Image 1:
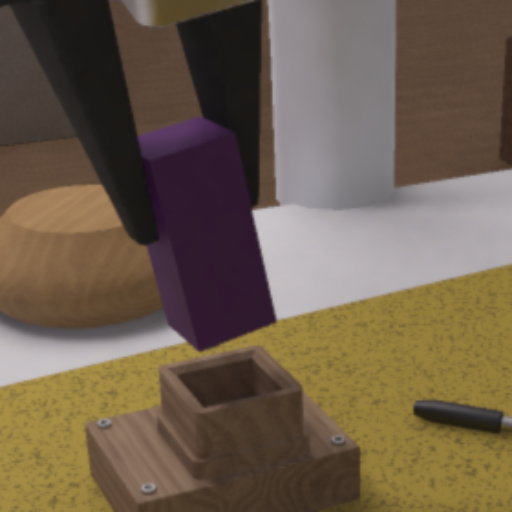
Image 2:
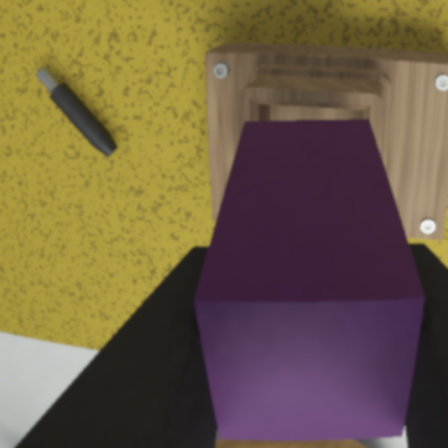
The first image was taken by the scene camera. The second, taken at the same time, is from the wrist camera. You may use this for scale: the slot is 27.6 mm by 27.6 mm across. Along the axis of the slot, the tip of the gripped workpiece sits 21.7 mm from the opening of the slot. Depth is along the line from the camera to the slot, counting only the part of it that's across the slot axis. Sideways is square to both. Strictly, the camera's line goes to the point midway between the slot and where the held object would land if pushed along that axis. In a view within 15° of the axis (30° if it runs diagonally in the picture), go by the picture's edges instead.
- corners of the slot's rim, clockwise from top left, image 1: (175, 369), (251, 352), (285, 386), (205, 404)
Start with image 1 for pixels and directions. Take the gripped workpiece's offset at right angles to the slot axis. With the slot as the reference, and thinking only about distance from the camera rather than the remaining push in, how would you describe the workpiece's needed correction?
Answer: Further from the camera
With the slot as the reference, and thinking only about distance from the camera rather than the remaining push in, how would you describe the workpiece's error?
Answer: Closer to the camera than the target
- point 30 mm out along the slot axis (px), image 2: (286, 206)
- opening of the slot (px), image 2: (308, 159)
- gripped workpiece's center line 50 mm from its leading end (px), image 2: (309, 324)
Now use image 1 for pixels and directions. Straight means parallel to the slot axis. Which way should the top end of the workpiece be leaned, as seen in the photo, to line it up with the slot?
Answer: Right
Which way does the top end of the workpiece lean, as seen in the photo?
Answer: Left
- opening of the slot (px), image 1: (229, 377)
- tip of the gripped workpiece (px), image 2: (307, 175)
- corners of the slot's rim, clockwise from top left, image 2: (256, 106), (362, 112), (357, 209), (258, 201)
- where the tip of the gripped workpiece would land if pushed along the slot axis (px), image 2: (320, 145)
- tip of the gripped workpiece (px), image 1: (221, 324)
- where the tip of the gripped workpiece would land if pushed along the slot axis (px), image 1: (225, 384)
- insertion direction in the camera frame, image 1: [0.00, 0.88, 0.48]
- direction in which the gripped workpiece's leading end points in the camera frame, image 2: [0.01, -0.44, 0.90]
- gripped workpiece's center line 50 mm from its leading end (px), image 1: (184, 174)
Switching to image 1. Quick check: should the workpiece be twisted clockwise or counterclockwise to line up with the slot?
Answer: clockwise
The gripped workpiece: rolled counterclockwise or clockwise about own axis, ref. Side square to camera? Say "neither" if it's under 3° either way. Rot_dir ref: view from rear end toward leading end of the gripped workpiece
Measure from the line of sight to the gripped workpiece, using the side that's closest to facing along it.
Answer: counterclockwise
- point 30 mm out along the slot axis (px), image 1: (225, 293)
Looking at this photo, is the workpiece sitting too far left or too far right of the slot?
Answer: It's sitting too far left.
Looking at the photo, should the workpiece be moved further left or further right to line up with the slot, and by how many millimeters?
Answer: Further right, 1.5 mm
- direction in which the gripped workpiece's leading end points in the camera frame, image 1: [0.17, 0.86, 0.49]
